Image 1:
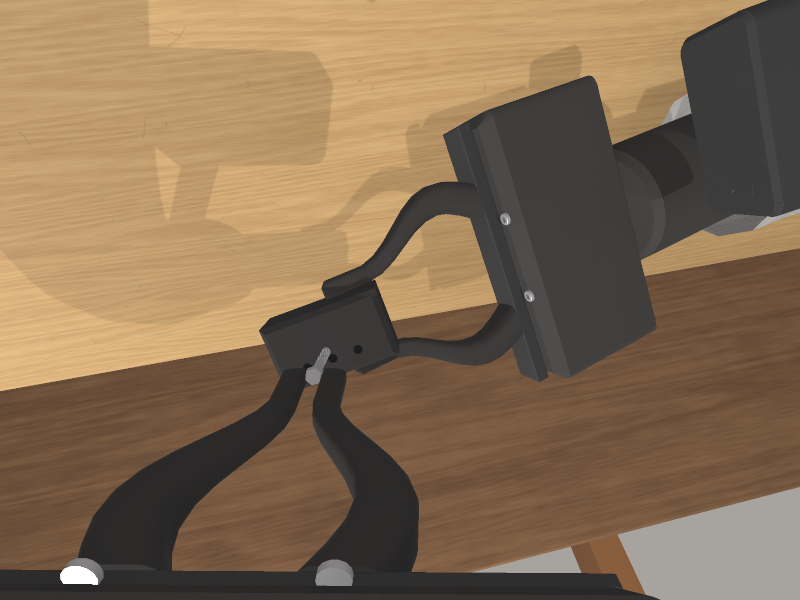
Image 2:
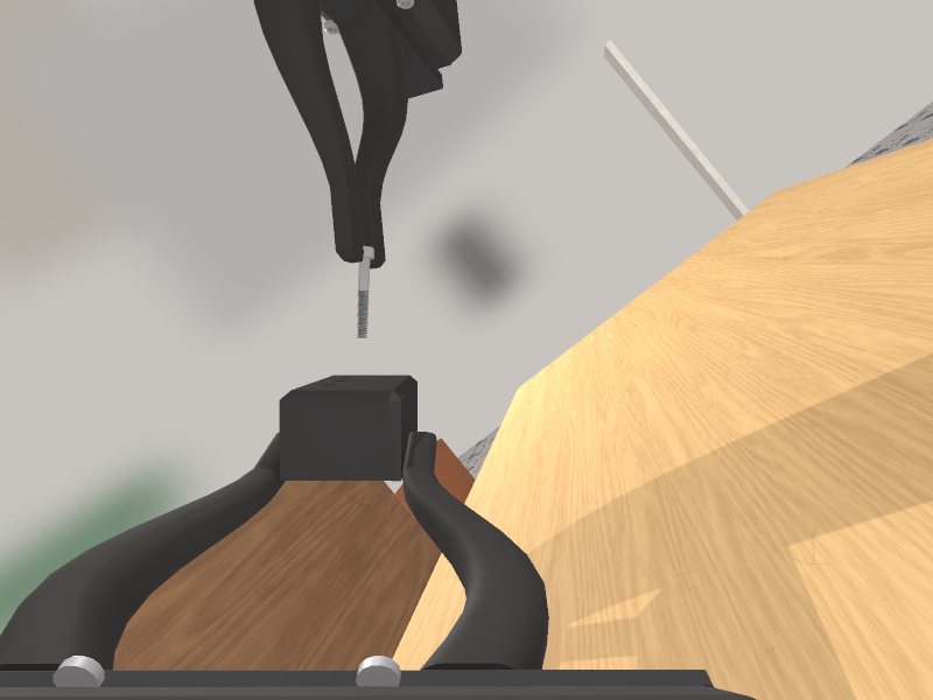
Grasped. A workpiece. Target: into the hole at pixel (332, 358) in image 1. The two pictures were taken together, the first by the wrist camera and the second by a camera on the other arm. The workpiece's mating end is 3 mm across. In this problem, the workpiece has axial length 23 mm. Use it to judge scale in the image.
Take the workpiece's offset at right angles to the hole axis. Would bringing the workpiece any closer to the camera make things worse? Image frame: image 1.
Yes
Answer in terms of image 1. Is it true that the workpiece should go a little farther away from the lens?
Yes
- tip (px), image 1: [326, 351]
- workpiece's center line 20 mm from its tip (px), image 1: [315, 372]
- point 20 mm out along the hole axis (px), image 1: [326, 379]
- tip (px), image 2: [362, 338]
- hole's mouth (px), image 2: [338, 381]
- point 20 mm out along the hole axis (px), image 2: [338, 304]
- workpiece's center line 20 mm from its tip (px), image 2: [364, 261]
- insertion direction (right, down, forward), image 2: [-0.01, 1.00, 0.04]
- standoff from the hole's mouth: 11.2 mm
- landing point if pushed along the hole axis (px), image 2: [362, 381]
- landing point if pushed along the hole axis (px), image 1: [329, 341]
